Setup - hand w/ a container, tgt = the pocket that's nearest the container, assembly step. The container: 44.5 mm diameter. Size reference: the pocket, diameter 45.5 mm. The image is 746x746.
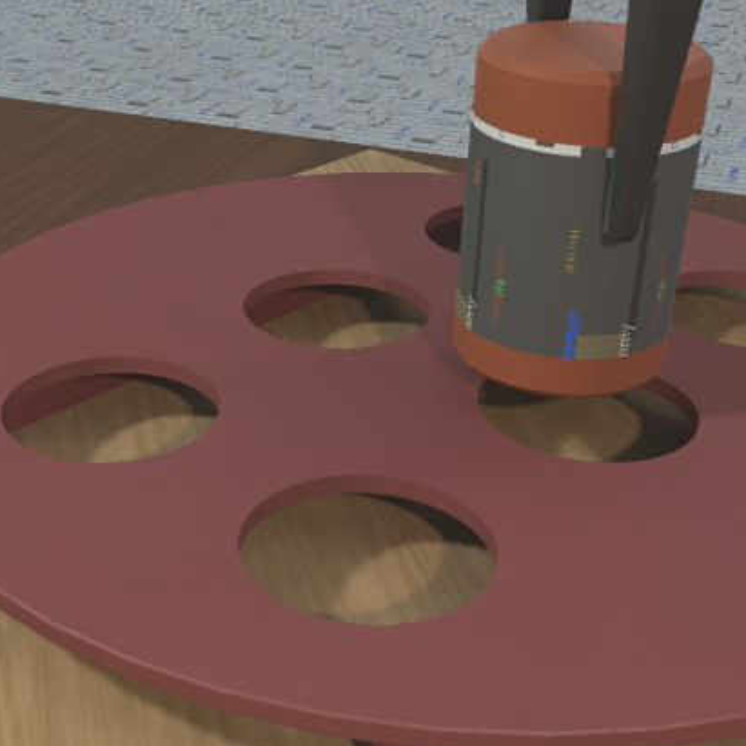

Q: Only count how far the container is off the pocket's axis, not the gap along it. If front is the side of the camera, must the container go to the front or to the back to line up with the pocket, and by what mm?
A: To the front, 10.4 mm.
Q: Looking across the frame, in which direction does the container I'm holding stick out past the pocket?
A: To the left.
